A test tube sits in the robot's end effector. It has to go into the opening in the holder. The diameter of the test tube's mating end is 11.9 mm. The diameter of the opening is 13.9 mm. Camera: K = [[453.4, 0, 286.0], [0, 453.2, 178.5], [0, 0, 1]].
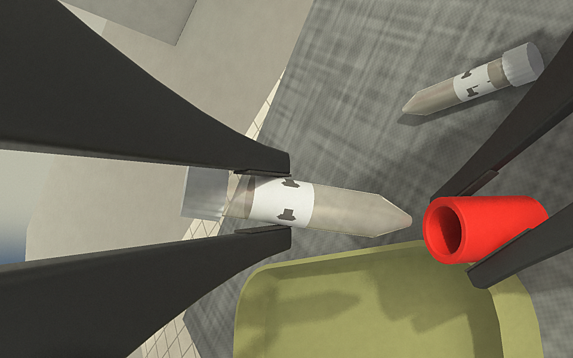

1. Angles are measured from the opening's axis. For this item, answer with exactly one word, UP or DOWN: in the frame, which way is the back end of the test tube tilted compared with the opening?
UP

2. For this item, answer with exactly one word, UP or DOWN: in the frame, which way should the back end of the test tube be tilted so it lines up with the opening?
DOWN

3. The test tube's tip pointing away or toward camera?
toward

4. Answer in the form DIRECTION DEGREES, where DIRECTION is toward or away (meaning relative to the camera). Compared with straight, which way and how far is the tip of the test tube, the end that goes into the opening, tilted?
toward 5

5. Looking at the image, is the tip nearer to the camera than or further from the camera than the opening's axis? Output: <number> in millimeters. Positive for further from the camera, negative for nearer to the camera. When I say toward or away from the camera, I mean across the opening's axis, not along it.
2

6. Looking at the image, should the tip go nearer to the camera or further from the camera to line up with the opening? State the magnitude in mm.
nearer, 2 mm
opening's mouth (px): [442, 230]
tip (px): [409, 221]
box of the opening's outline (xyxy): [427, 206, 460, 255]
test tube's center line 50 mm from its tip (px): [234, 194]
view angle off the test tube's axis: 60 degrees
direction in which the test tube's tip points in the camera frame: [0.95, 0.16, 0.25]
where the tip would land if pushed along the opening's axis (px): [438, 219]
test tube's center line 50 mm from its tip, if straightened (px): [235, 228]
